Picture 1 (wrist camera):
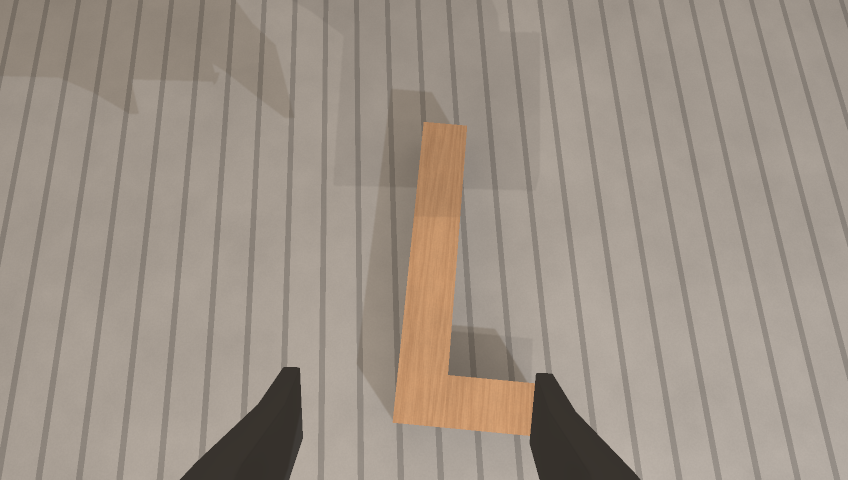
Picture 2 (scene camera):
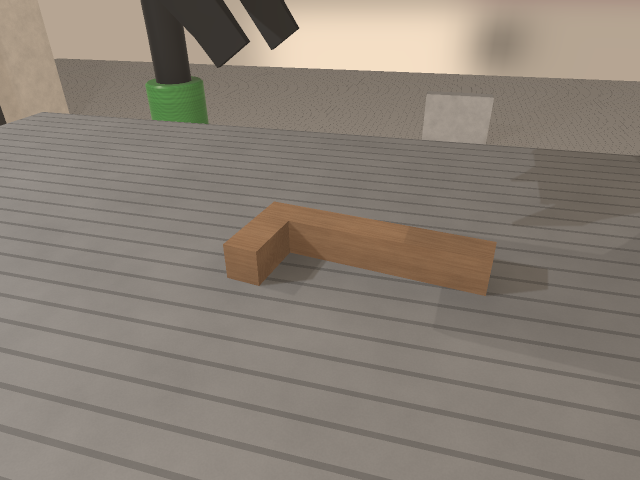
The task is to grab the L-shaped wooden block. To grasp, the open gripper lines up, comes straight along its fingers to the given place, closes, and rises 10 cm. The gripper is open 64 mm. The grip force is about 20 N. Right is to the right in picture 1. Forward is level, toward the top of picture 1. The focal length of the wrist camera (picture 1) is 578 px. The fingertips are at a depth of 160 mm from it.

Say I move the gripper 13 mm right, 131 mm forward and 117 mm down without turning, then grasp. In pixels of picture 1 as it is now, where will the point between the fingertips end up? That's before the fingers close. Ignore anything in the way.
(441, 160)

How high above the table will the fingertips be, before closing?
12 mm

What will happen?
It's held firmly, and lifts cleanly.
